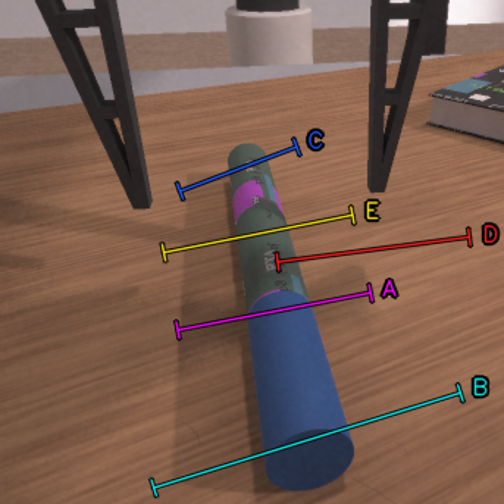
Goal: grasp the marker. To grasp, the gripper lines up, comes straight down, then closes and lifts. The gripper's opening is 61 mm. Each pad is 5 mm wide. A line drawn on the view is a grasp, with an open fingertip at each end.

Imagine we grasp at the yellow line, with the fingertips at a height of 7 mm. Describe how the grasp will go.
It's held firmly, and lifts cleanly.
